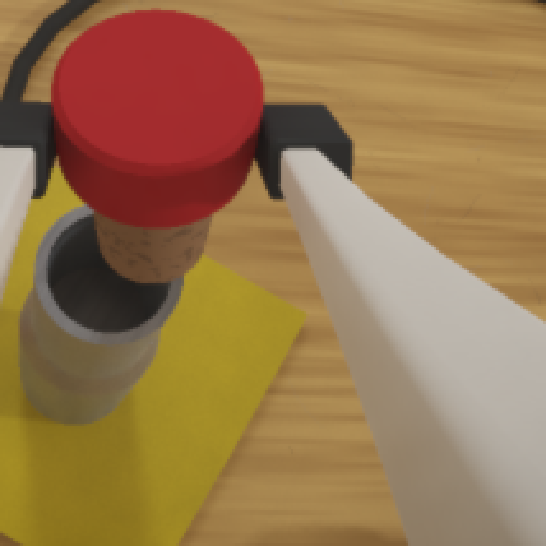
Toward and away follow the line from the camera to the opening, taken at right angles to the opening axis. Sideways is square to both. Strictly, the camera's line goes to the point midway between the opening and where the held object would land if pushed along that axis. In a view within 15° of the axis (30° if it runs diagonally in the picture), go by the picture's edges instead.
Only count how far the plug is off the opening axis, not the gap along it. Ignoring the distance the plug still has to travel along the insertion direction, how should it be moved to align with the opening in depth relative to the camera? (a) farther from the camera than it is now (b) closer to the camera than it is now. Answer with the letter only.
b

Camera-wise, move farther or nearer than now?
Nearer

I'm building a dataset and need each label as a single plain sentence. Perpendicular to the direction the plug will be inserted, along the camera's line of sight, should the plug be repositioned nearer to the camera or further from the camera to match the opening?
It should be repositioned nearer to the camera.

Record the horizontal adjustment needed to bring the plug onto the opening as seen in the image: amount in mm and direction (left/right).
4 mm left

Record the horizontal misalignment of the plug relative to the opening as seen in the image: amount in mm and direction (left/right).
4 mm right

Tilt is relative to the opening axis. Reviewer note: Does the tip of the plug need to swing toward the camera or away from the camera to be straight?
The tip needs to swing 11° away from the camera.

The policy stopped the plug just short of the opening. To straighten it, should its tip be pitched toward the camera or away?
Its tip should be pitched away from the camera.

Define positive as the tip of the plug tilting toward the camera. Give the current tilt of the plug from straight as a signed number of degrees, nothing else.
11

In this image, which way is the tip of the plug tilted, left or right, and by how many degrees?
Right, 10 degrees

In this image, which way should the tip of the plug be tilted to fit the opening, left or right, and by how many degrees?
Left, 10 degrees

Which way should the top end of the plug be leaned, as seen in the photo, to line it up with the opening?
Right
